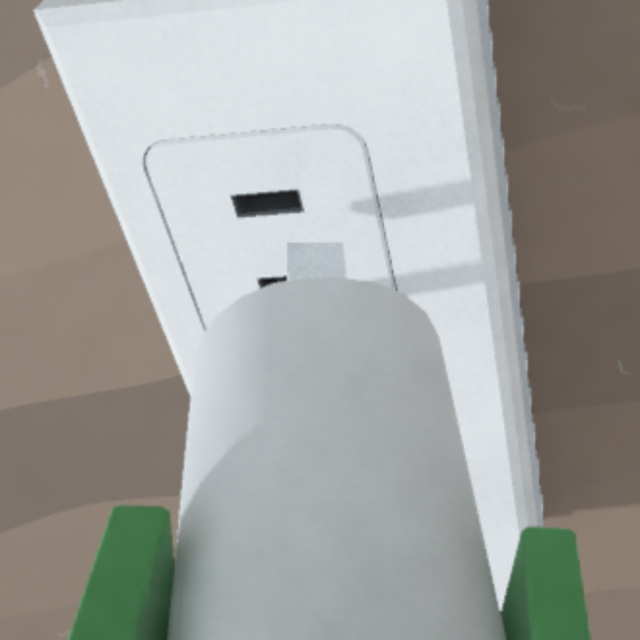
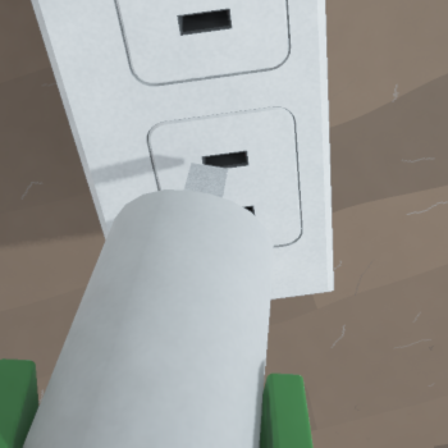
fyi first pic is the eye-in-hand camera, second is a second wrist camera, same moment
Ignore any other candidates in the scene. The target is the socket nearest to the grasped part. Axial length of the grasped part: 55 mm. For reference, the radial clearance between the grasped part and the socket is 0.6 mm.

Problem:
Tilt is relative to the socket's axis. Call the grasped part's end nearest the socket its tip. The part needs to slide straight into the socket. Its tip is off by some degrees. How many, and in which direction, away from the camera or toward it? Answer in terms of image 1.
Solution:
4 degrees, away from the camera.
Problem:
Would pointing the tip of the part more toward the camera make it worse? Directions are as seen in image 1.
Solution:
No
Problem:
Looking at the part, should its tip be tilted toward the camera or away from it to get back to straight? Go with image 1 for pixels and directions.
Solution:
toward
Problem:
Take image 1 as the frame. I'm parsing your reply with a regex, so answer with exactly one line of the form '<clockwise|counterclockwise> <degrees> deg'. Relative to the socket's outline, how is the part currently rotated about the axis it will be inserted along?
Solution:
clockwise 14 deg
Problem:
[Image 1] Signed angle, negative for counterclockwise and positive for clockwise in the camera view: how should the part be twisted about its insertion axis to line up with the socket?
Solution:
-14°
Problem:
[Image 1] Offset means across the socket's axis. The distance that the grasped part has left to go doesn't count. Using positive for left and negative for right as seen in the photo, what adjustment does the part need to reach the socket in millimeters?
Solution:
+5 mm
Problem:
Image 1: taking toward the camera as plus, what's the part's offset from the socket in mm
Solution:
-1 mm
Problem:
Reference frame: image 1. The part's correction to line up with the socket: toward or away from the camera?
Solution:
Toward
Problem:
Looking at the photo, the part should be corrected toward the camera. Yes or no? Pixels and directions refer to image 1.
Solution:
Yes
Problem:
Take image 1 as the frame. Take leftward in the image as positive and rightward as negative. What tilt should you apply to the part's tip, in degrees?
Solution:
-10°
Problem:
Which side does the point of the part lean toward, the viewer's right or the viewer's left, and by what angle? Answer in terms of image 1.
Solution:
The viewer's left, 10°
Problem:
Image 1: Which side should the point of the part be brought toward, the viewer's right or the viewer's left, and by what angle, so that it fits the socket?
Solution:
The viewer's right, 10°
